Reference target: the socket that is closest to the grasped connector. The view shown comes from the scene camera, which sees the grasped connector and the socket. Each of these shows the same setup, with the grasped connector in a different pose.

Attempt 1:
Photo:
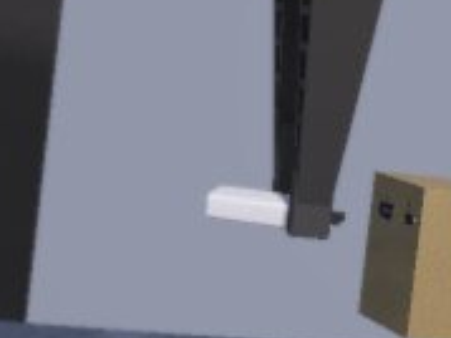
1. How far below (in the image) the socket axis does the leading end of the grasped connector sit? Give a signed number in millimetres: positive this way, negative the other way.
1.6

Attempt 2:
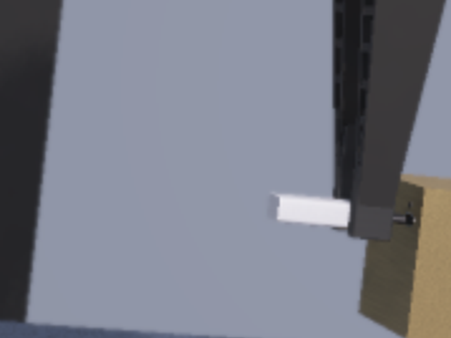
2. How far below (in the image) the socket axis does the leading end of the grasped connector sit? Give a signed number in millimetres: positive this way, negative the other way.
0.0

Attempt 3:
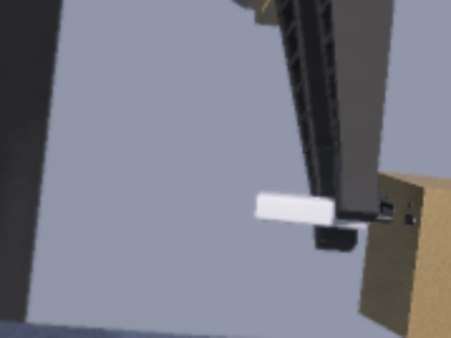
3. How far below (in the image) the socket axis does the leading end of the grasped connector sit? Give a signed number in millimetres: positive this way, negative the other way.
0.0

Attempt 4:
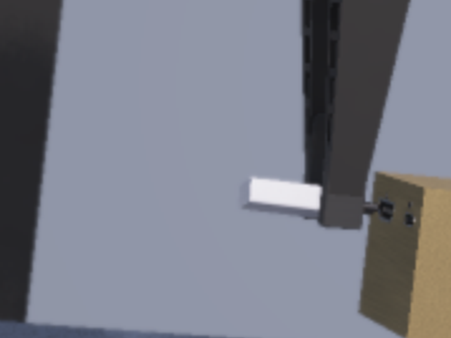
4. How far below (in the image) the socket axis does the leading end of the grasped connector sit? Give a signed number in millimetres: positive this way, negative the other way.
-2.0

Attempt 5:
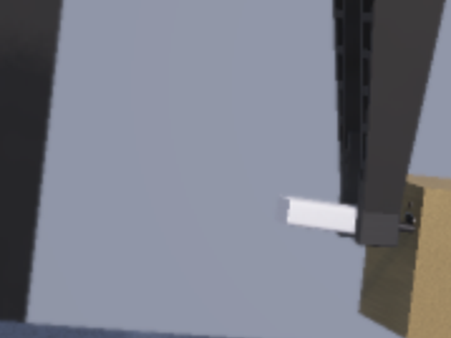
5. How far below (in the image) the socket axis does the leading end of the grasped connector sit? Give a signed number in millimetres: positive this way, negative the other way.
2.3
